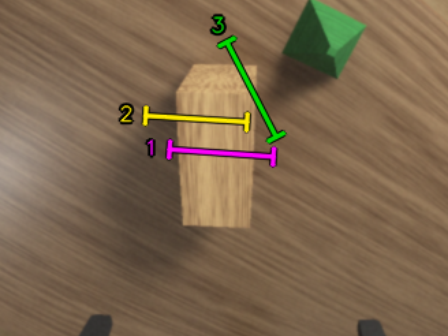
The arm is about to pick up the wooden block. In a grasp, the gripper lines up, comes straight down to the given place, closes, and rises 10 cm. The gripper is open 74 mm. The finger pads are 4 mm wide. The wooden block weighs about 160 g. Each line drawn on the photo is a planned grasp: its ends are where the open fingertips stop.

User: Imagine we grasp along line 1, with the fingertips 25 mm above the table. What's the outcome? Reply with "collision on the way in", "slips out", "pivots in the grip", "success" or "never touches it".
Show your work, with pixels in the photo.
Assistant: Open fingertips: [169, 149] and [273, 156]
Way in: clear.
The fingers overlap it by 42 mm from their tips.
Width at the pads: 44 mm
Once gripped, the pads press on it head-on.
Weight: about 160 g
Center of mass: [220, 142], 12 mm horizontally from the middle of where it's gripped
The pads can hold that.
Answer: success
